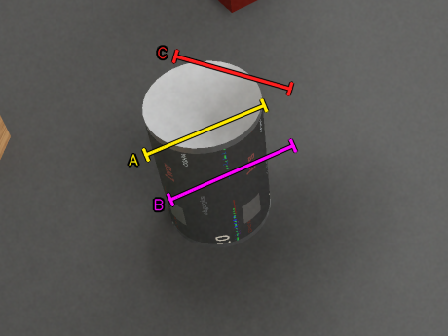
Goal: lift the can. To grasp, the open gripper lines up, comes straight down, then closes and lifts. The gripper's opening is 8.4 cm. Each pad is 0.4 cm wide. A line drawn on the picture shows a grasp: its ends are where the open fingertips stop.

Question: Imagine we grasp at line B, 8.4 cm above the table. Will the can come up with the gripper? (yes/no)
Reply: no
